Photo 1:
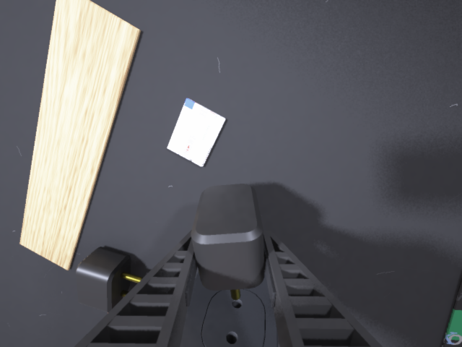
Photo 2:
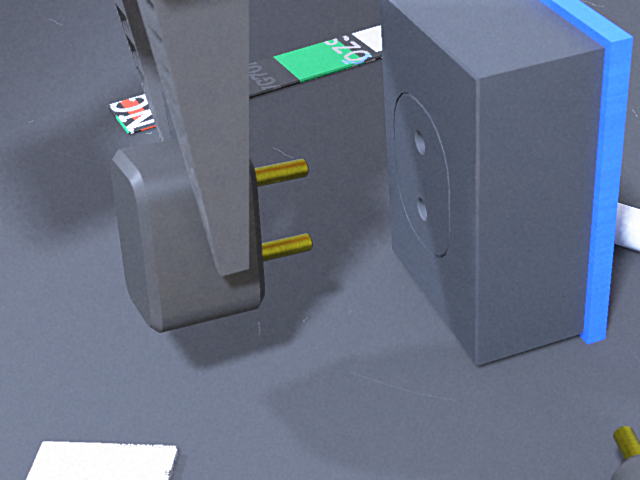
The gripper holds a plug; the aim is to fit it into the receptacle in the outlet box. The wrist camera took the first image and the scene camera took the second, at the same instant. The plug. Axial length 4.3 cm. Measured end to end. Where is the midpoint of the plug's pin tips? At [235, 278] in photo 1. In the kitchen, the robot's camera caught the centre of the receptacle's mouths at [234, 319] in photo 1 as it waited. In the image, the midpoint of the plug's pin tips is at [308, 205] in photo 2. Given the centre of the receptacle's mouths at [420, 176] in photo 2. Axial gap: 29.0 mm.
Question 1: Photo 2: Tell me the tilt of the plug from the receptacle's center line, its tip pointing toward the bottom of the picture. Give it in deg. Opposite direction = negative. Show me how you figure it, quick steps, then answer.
Tip at [308, 205]
30 mm back along its center line: [186, 231]
If it were straight, that would be at [185, 237]
The difference has a component of 5.5 px toward the top of the picture
At about 4.39 px/mm, that's 5.5 / 4.39 = 1.3 mm
Its rear end leans asin(1.3 / 30) = 2° that way, so its tip points toward the bottom of the picture
Final answer: 2
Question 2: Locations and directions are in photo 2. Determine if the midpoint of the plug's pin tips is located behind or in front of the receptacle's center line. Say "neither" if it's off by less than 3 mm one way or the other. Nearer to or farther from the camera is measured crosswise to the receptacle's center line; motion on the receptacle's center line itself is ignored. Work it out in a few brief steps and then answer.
Photo 2: tip at [308, 205], receptacle at [420, 176]
Photo 1: tip at [235, 278], receptacle at [234, 319]
Let g be the gap along the axis, d the offset away from photo 2's camera, and s the offset downward in photo 2
s ≈ -0.2 mm
In photo 2 it looks 27.4 mm out along the axis: 0.94 g + 0.33 d = 27.4
In photo 1 it looks 0.0 mm across the axis (right is positive): 0.89 d - 0.45 s = 0.0
Solving: g = 29.2 mm, d = -0.1 mm
Final answer: neither
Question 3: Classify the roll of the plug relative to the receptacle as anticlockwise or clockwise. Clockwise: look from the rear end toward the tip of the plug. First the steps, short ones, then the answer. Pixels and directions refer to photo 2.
Across its tip, its midline runs from [305, 159] to [310, 249]
Matched to the receptacle, that would run from [308, 162] to [307, 246]
So it's rolled about 9° anticlockwise
Final answer: anticlockwise
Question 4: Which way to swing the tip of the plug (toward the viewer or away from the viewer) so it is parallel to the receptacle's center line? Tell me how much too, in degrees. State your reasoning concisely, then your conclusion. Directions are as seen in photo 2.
Tip at [308, 205]
30 mm back along its center line: [186, 231]
If it were straight, that would be at [185, 237]
The difference has a component of 2.0 px toward the viewer
At about 0.52 px/mm, that's 2.0 / 0.52 = 3.8 mm
Its rear end leans asin(3.8 / 30) = 7° that way, so its tip points away from the viewer
Final answer: 7 deg toward
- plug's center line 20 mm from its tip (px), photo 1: [231, 247]
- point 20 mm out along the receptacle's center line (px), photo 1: [235, 291]
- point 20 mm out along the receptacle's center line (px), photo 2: [343, 196]
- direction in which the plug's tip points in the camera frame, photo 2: [0.91, -0.21, 0.35]
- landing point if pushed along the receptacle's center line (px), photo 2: [420, 175]
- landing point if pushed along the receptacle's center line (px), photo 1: [234, 319]
